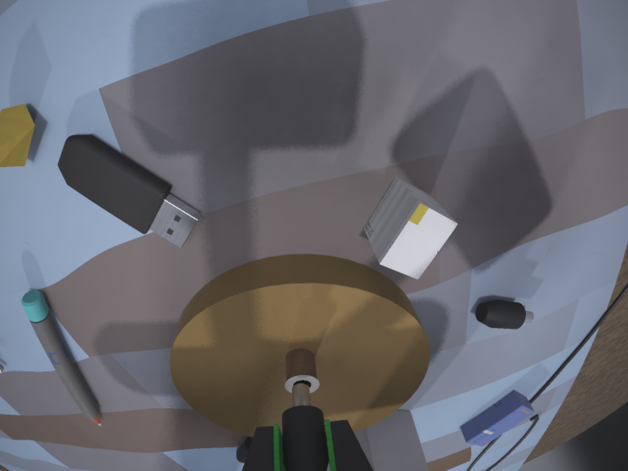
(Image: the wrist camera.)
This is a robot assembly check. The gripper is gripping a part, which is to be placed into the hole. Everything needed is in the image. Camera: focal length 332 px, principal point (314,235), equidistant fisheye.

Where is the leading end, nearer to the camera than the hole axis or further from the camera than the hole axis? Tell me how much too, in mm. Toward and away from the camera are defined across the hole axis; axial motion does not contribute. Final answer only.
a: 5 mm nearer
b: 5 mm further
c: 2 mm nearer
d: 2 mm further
c
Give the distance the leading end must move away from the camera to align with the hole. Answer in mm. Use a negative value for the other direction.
2
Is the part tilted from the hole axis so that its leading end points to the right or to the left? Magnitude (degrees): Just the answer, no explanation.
0°
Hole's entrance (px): (302,385)
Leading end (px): (300,386)
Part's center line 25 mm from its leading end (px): (305,457)
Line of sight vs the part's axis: 55°
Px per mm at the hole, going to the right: 3.1
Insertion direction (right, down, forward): [-0.08, -0.48, 0.87]
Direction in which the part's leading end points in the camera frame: [-0.08, -0.48, 0.87]
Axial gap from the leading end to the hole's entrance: 2 mm
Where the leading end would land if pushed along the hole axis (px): (300,381)
